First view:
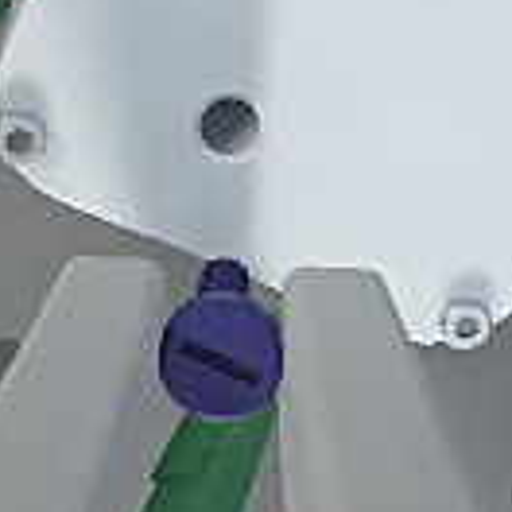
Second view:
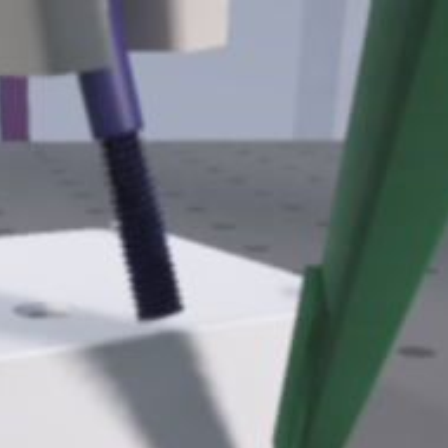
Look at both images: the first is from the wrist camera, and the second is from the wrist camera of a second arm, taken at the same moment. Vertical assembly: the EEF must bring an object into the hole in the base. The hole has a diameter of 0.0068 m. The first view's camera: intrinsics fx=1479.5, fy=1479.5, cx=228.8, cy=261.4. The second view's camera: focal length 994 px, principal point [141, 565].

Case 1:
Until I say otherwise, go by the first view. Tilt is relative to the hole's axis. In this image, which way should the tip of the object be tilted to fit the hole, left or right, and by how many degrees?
Left, 2 degrees
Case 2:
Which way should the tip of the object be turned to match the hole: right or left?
Left
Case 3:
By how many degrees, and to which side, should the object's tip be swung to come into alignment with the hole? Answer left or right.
2 degrees, left
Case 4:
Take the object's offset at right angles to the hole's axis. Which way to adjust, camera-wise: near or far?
Near.
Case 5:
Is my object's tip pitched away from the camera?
Yes.
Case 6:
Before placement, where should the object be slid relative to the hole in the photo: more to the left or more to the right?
It should be slid more to the right.
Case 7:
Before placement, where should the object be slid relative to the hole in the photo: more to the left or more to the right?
It should be slid more to the right.
